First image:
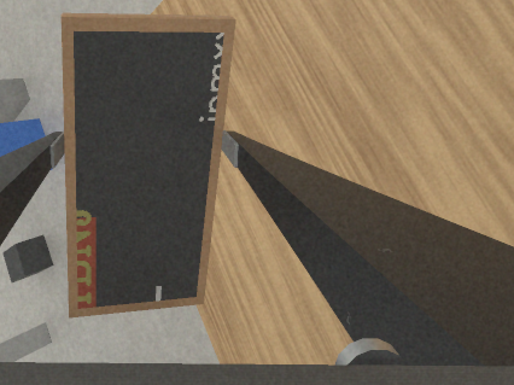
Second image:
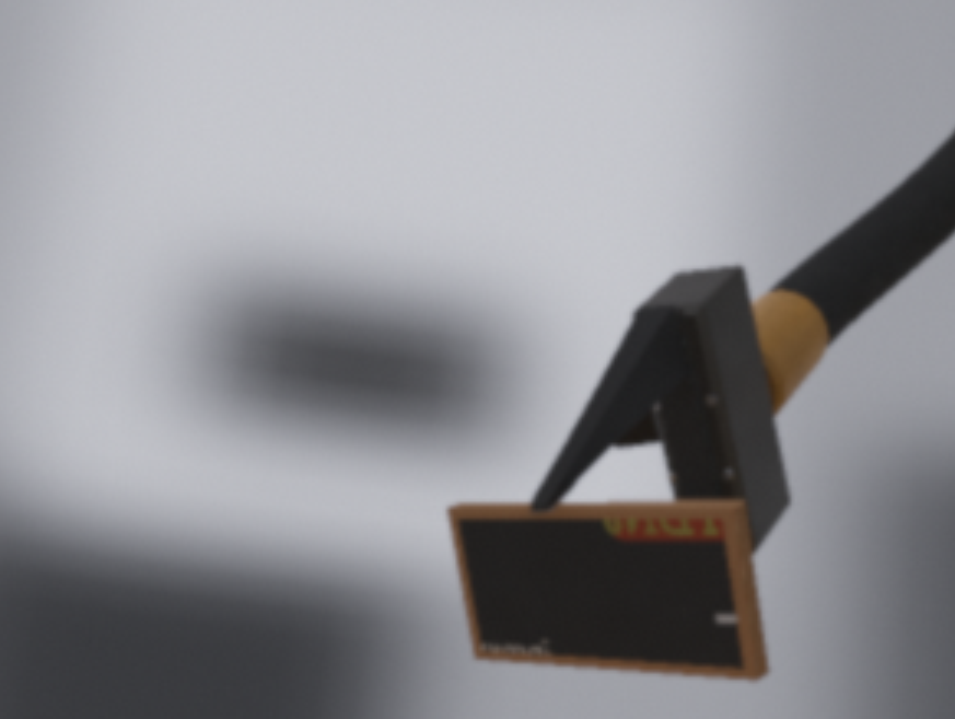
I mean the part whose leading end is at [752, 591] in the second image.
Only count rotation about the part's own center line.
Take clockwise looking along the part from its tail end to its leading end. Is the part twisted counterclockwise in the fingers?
Yes

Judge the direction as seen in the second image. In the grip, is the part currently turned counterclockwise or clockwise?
Clockwise
